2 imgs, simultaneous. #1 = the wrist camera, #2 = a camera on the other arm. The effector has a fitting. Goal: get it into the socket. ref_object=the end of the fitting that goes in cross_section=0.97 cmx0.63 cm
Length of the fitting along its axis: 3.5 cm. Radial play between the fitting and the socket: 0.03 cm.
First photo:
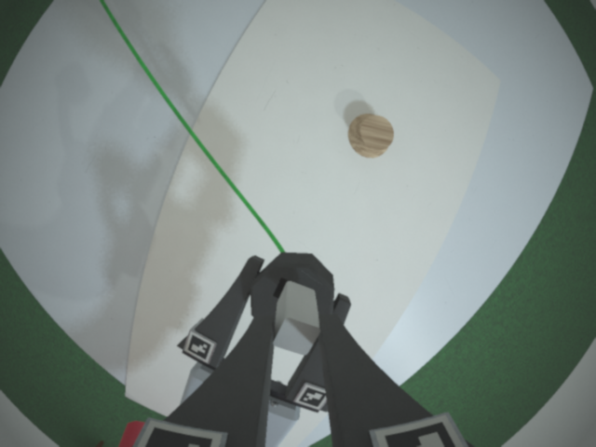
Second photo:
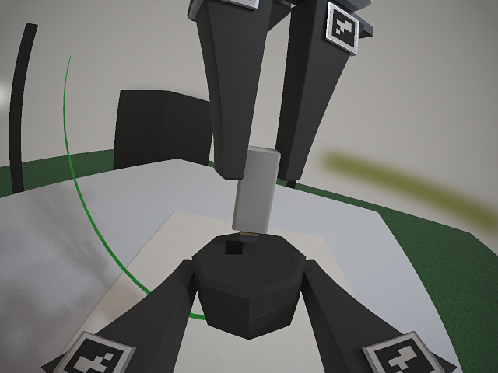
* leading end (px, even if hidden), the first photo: (295, 291)
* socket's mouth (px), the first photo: (283, 289)
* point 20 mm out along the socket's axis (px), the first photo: (275, 307)
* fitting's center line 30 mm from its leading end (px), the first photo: (296, 329)
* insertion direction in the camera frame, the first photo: [0.10, -0.11, 0.99]
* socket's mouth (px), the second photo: (233, 247)
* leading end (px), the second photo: (247, 238)
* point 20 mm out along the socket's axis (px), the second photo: (232, 198)
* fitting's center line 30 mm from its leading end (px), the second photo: (258, 163)
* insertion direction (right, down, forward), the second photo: [0.00, 0.96, 0.27]
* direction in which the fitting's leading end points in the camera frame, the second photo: [-0.14, 0.95, 0.29]
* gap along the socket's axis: 3 mm
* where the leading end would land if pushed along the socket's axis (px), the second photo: (247, 243)
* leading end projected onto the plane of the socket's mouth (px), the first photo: (296, 289)
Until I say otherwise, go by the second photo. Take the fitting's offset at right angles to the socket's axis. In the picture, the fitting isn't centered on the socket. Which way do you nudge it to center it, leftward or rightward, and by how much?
Leftward, 5 mm
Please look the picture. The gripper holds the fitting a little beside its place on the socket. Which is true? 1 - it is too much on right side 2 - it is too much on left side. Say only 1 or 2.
1
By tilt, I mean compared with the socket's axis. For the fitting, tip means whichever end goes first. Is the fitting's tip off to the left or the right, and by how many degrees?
The left, 8°
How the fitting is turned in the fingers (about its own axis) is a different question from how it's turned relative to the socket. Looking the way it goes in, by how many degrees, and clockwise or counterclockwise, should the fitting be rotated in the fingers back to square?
It should be rotated 24° counterclockwise back to square.
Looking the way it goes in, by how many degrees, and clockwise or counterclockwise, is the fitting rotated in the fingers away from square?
It's rotated 24° clockwise away from square.
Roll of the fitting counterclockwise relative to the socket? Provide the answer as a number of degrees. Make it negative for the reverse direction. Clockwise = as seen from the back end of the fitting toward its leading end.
0
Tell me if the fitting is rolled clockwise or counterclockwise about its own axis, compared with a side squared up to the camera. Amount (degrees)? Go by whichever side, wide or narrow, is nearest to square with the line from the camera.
counterclockwise, 4 degrees
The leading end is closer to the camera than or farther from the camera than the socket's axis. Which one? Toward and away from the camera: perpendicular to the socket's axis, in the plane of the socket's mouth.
farther
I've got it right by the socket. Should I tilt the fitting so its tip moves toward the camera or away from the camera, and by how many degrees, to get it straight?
Tip toward the camera, 2°
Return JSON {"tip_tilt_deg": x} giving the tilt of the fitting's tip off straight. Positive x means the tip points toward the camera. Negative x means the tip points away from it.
{"tip_tilt_deg": -2}
